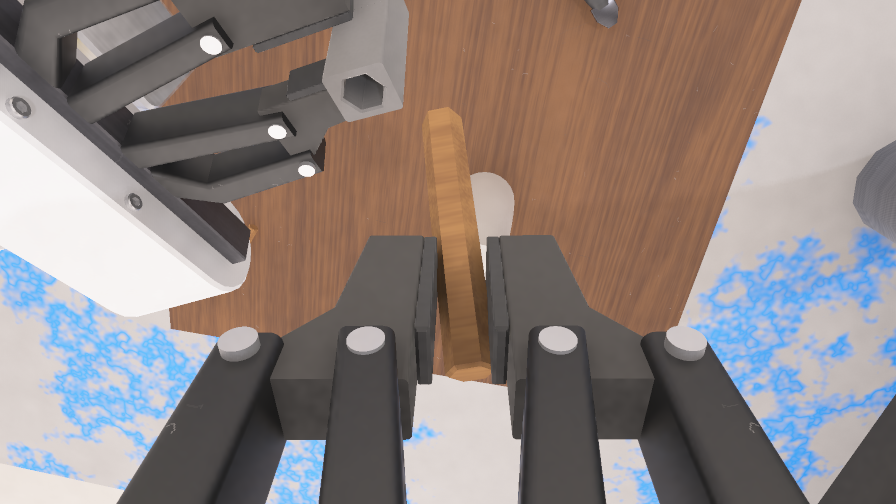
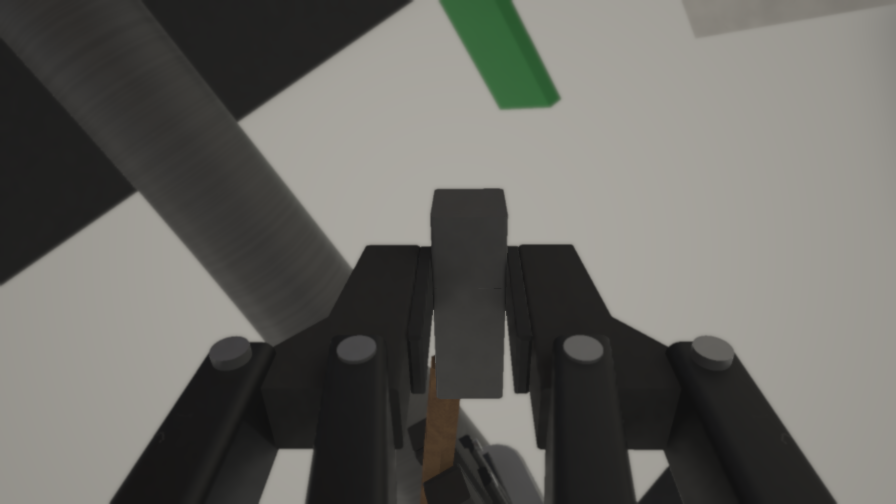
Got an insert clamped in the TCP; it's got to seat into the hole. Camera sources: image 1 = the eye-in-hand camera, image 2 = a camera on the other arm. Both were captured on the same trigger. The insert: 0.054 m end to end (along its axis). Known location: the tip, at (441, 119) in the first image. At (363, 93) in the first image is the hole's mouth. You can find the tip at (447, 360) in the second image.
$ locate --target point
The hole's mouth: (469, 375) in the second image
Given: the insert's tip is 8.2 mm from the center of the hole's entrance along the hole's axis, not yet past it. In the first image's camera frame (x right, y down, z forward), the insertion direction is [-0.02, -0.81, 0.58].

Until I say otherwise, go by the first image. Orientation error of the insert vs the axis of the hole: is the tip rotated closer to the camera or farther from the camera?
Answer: closer

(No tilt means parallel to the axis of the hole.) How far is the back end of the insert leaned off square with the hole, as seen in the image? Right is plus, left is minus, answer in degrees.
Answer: 6°

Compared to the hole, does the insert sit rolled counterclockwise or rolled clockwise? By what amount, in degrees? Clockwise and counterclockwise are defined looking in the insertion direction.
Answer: clockwise, 7 degrees
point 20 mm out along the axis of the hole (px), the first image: (354, 161)
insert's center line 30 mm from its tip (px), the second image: (438, 451)
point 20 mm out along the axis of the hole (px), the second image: (469, 451)
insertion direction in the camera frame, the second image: [-0.01, -0.90, -0.43]
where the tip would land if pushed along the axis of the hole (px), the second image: (446, 329)
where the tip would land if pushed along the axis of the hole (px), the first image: (441, 93)

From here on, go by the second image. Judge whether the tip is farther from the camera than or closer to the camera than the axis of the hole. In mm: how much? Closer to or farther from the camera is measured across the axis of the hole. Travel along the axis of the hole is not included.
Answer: farther, 16 mm

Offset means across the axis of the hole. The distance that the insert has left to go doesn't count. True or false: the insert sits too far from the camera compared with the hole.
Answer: True

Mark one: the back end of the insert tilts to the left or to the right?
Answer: left

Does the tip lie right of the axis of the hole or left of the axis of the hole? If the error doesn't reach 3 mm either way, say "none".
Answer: left
